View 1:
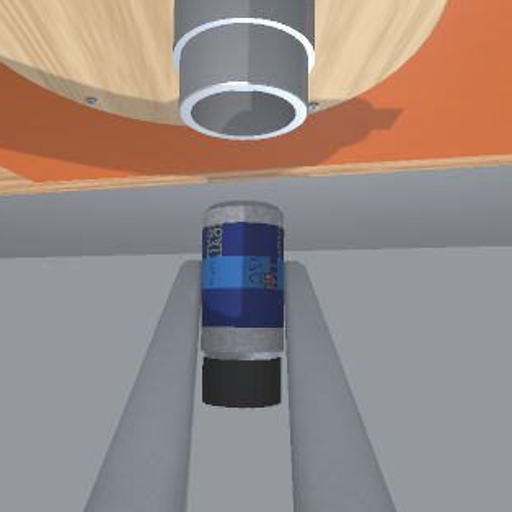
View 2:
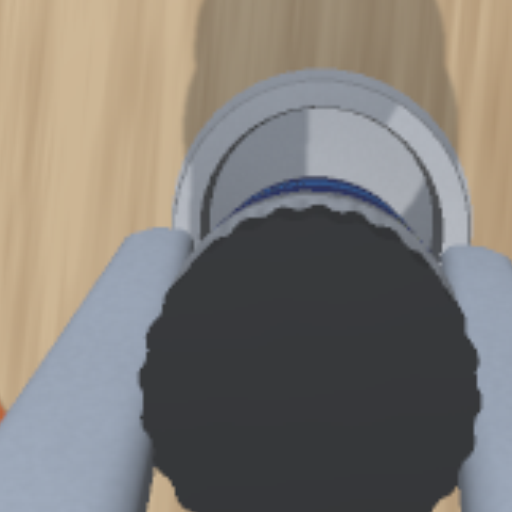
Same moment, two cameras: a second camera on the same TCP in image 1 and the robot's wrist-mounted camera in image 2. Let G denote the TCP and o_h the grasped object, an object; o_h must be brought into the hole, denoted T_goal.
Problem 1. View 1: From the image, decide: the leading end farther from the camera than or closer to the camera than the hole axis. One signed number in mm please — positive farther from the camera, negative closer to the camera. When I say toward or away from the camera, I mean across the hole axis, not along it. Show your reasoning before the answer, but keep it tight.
Leading end at [243, 208], hole at [243, 115]
Gap along the axis ≈ 29.3 mm
Pushed straight in, it lands at [244, 110]
Its miss has a component of 5.4 px closer to the camera
Scale that way ≈ 1.49 px/mm
Offset = 5.4 / 1.49 = 3.6 mm
=> -3.6
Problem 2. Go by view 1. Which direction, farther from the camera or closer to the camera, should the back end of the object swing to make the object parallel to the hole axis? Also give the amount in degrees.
0 degrees
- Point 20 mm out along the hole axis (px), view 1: [242, 180]
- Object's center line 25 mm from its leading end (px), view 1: [242, 296]
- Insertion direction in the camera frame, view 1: [0.01, -1.00, 0.09]
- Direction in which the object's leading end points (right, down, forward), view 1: [0.01, -1.00, 0.08]
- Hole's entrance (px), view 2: [320, 228]
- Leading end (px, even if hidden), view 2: [315, 285]
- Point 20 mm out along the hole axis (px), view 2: [320, 243]
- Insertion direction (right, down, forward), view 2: [0.06, 0.07, 1.00]
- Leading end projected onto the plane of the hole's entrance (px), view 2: [316, 257]
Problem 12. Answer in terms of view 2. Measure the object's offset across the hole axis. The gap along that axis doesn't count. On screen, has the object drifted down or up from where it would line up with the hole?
Down
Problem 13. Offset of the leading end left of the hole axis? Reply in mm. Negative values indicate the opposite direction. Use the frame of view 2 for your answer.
0.5
